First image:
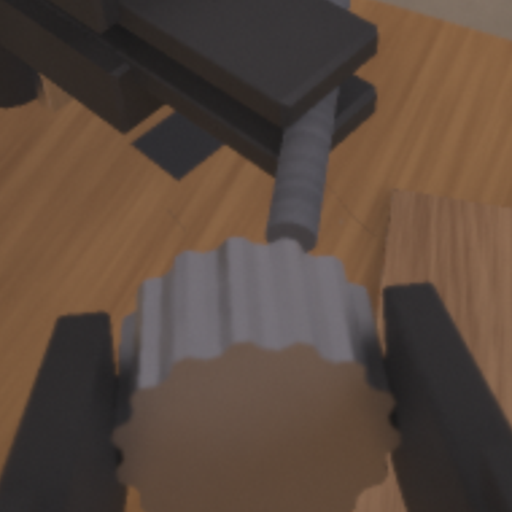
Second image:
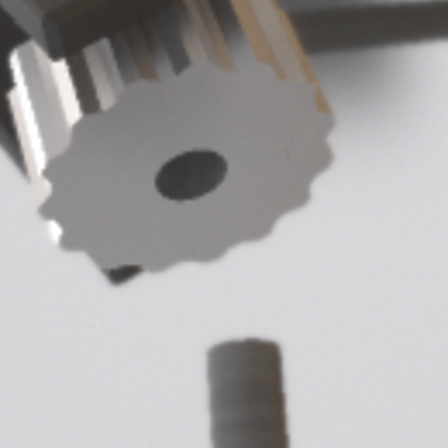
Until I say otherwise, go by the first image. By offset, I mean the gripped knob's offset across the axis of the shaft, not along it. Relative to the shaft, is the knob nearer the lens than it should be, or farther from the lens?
Nearer
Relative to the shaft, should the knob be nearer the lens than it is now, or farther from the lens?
Farther
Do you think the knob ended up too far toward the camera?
Yes
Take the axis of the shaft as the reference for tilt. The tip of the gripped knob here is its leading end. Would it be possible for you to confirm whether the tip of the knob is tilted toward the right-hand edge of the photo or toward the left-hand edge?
It is tilted toward the left-hand edge.
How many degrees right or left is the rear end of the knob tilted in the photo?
11° right.
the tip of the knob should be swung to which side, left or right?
right
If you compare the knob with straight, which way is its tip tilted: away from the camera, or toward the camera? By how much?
Away from the camera, 16 degrees
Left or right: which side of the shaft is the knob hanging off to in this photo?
left
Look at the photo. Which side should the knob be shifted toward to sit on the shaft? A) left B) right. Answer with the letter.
B
